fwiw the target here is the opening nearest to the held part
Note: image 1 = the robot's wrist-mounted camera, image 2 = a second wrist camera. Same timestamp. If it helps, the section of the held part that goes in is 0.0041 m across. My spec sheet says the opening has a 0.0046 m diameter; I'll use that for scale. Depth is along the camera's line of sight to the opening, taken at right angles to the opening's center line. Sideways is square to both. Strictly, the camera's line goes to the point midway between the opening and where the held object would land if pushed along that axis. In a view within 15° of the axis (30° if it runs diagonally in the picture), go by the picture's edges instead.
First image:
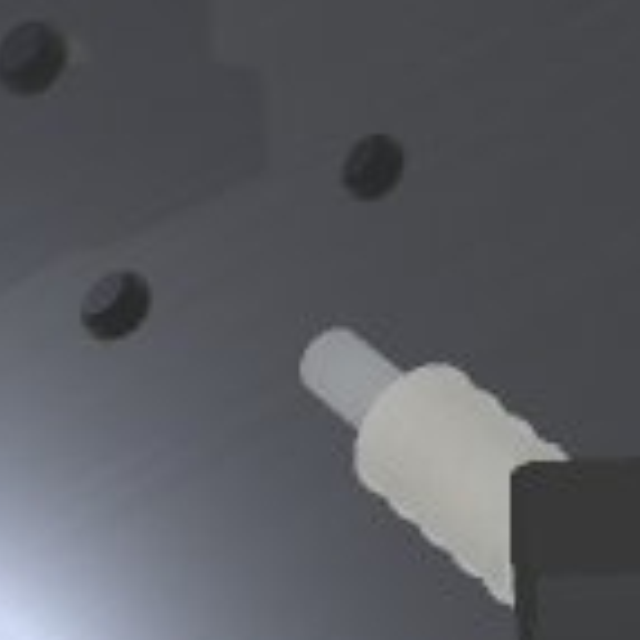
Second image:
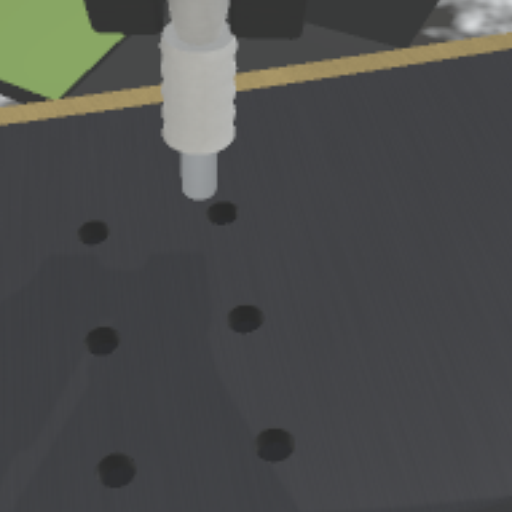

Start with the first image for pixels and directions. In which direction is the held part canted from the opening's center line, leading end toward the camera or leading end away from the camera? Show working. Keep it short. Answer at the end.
Leading end at [328, 358]
10 mm back along its center line: [432, 444]
If it were straight, that would be at [418, 437]
The difference has a component of 16.3 px away from the camera
At about 13.48 px/mm, that's 16.3 / 13.48 = 1.2 mm
Its rear end leans asin(1.2 / 10) = 7° that way, so its leading end points toward the camera
Answer: Toward
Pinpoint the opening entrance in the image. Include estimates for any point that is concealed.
[116, 306]
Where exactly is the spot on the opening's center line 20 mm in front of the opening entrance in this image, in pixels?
[269, 451]
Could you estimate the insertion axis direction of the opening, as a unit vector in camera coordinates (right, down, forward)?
[-0.50, -0.35, 0.79]
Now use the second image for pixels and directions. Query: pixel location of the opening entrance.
[244, 318]
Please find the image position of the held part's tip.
[199, 188]
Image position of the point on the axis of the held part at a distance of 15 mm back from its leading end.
[198, 83]
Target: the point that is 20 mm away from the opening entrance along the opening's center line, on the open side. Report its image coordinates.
[232, 212]
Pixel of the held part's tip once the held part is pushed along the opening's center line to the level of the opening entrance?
[214, 290]
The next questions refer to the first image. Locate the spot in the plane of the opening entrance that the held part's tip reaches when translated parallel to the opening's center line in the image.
[177, 226]
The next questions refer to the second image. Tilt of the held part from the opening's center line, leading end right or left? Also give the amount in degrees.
6 deg left
